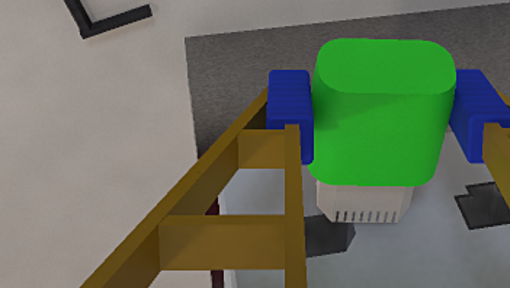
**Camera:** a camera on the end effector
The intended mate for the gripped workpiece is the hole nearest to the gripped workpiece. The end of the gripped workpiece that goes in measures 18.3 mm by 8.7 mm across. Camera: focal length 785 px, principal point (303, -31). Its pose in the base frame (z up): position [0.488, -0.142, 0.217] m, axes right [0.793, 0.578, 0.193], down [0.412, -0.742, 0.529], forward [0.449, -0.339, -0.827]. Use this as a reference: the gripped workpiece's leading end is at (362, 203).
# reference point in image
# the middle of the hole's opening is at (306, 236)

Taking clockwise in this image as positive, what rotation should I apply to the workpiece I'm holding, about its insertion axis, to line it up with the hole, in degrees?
-10.0°
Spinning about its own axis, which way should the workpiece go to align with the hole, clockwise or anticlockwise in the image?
It should go anticlockwise.
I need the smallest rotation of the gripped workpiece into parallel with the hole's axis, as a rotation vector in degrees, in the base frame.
[-6, -5, 1]
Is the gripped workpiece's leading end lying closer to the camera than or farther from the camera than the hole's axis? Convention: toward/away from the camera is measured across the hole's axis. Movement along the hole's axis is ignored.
farther
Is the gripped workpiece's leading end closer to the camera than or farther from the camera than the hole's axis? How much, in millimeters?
farther, 7.3 mm
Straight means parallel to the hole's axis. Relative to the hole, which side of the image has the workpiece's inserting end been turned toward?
Left
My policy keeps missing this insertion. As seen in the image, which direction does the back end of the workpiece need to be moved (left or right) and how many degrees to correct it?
Left, 2.8 degrees
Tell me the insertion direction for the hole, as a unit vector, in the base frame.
[0.58, -0.82, 0.00]
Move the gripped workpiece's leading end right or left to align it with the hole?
left
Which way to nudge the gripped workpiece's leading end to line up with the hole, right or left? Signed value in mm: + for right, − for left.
-10.6
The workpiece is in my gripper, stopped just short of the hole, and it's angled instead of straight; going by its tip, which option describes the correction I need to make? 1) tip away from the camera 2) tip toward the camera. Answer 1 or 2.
2
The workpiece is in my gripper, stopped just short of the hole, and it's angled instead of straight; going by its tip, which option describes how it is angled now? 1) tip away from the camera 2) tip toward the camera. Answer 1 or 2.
1
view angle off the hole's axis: 38.8°
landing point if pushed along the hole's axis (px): (362, 210)
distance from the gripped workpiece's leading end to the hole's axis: 12.9 mm
